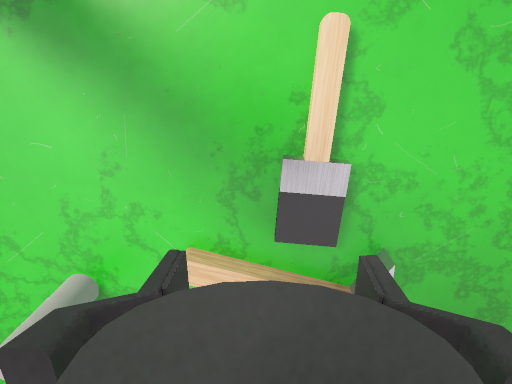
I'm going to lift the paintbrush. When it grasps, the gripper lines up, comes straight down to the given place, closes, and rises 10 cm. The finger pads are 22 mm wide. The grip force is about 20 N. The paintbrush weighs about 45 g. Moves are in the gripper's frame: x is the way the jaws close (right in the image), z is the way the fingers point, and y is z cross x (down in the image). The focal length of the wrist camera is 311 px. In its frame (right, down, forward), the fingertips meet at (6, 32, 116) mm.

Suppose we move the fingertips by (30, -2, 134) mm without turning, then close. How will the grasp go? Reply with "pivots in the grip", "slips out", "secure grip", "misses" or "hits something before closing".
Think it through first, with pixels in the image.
Open fingertips: (271, 170) and (352, 171)
Their height above the table: 8 mm
Way in: clear.
The fingers overlap it by 5 mm from their tips.
Width at the pads: 52 mm
Once gripped, the pads press on it head-on.
Weight: about 45 g
Center of mass: (315, 165), 3 mm horizontally from the middle of where it's gripped
The pads can hold that.
Answer: secure grip

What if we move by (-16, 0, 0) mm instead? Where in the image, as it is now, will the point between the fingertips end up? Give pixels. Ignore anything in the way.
(227, 276)

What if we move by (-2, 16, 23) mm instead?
(265, 275)

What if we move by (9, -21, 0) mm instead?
(297, 228)

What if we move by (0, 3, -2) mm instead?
(270, 288)

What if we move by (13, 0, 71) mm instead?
(294, 204)

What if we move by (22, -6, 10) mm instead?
(326, 252)
